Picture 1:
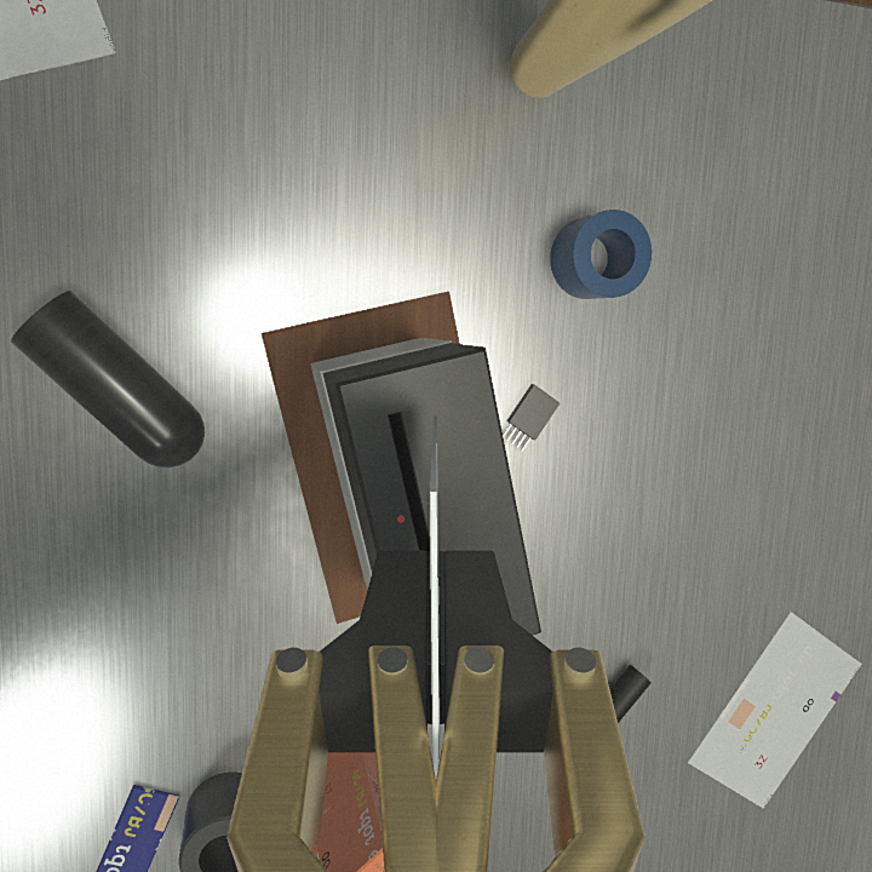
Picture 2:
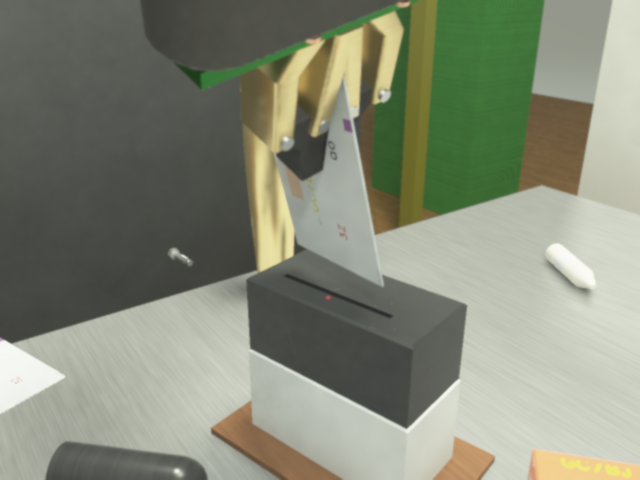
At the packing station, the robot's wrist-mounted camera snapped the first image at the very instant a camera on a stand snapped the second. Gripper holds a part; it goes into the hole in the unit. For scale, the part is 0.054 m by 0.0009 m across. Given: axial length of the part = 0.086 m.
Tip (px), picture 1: [436, 521]
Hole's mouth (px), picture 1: [417, 513]
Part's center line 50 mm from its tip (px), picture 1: [435, 591]
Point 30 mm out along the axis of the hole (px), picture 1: [445, 547]
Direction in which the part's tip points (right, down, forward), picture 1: [0.00, -0.14, 0.99]
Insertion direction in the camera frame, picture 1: [-0.24, -0.16, 0.96]
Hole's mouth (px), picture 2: [335, 294]
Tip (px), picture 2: [337, 263]
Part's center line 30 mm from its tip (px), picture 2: [322, 200]
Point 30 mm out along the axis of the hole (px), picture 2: [336, 227]
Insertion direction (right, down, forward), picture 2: [0.00, 0.91, 0.40]
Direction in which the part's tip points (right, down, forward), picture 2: [0.20, 0.83, 0.51]
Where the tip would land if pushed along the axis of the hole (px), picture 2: [337, 291]
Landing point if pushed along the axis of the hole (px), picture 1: [424, 508]

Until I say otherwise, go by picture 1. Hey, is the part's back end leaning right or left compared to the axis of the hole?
Left

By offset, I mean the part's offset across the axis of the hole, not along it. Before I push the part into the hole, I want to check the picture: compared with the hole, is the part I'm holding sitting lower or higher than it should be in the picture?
higher

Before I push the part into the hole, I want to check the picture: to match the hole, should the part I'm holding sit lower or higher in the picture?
lower

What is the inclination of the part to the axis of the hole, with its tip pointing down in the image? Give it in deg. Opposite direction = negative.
1

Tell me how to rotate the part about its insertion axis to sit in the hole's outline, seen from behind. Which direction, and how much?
Counterclockwise, 12 degrees

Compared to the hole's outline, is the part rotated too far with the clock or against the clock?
with

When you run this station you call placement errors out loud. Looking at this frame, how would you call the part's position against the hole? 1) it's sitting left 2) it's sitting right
2
